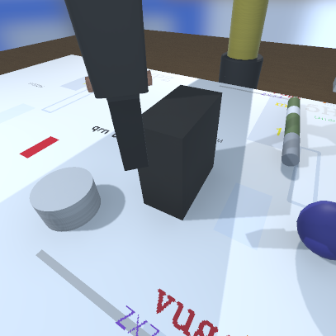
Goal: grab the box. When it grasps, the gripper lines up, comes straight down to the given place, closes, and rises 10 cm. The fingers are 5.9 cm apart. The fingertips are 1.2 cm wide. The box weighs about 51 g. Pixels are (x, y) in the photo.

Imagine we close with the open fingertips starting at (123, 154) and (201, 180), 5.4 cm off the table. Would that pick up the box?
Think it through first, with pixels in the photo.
Way in: clear.
The fingers overlap it by 2.6 cm from their tips.
Width at the pads: 3.6 cm
Once gripped, the pads press on it head-on.
Weight: about 51 g
Center of mass: (181, 150), 3.4 cm horizontally from the middle of where it's gripped
The pads can hold that.
Answer: Yes
